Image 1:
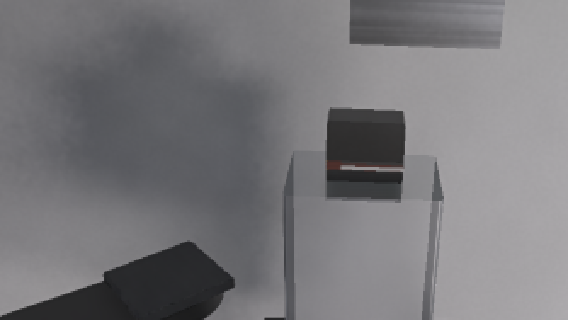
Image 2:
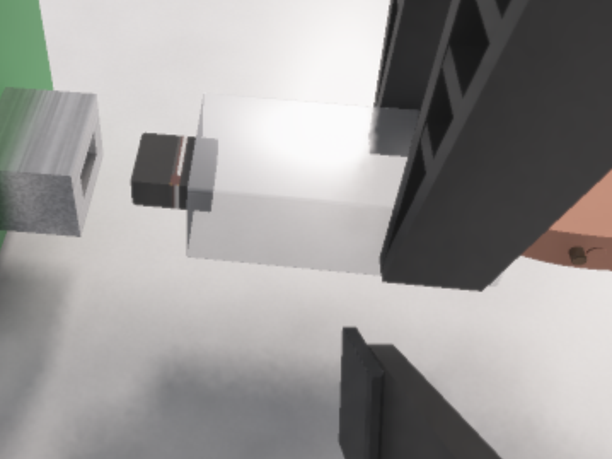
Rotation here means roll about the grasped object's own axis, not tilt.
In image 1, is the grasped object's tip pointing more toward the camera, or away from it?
toward
